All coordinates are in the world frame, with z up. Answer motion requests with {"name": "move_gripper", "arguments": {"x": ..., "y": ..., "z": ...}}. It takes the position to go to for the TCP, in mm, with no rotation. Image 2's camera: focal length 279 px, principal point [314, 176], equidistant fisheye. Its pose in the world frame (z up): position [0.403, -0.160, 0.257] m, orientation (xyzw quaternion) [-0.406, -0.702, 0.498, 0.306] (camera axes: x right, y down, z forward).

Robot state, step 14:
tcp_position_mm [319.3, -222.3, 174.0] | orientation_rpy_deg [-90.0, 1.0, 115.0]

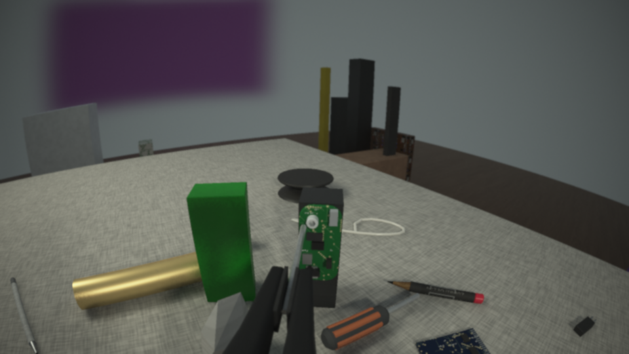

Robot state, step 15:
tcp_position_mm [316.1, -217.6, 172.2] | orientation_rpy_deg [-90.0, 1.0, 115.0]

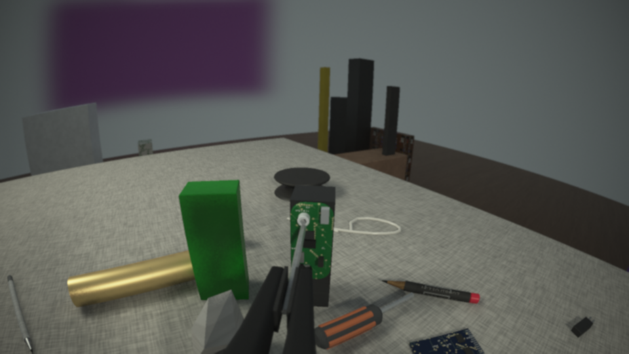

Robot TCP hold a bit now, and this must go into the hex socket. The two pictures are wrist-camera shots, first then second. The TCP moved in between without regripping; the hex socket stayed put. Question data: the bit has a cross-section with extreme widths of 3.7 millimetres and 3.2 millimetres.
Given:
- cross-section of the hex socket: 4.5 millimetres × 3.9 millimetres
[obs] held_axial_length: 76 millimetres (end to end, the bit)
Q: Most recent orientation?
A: [-90.0, 1.0, 115.0]

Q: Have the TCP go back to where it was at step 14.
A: {"name": "move_gripper", "arguments": {"x": 319.3, "y": -222.3, "z": 174.0}}

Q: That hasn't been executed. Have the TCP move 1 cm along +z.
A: {"name": "move_gripper", "arguments": {"x": 316.1, "y": -217.6, "z": 182.2}}
